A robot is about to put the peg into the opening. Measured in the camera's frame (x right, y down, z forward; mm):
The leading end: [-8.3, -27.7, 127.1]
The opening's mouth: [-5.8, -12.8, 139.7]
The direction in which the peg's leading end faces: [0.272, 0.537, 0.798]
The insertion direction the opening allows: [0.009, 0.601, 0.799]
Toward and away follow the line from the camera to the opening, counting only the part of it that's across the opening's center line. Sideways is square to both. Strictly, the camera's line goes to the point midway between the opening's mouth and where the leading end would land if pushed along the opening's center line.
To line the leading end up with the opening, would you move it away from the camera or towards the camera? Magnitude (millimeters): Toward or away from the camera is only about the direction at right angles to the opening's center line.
4.5 mm towards
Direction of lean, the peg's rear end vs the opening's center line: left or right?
Left
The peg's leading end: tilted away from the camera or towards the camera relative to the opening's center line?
Away
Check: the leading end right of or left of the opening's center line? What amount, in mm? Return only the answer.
2.0 mm left
